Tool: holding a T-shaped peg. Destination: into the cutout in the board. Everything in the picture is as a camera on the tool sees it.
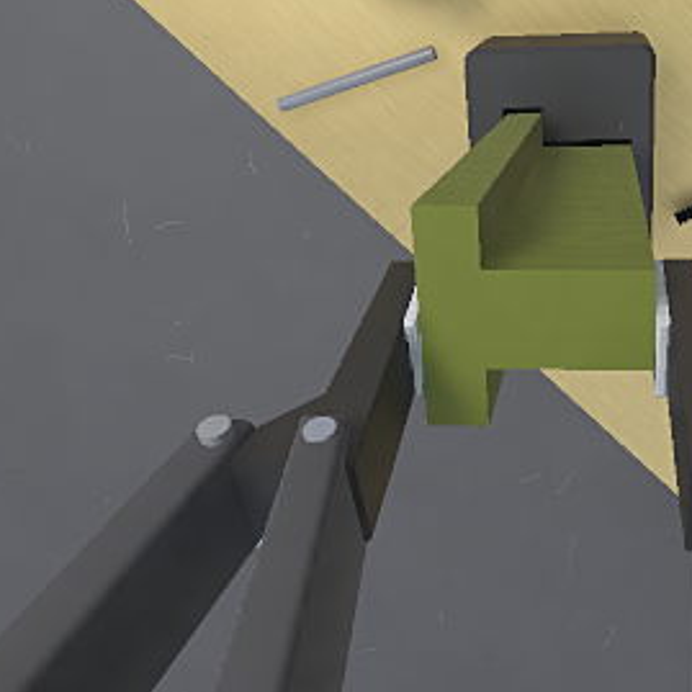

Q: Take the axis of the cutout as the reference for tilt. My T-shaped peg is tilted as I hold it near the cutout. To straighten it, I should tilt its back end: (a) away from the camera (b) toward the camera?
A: a
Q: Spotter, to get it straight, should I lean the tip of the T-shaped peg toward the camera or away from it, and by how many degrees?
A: Toward the camera, 5°
